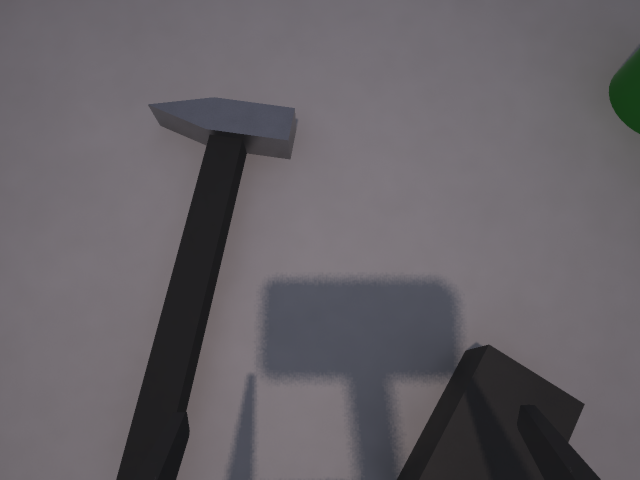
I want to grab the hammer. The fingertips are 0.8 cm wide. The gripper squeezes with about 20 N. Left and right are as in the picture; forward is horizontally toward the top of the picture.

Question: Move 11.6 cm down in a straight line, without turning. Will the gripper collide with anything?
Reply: Yes
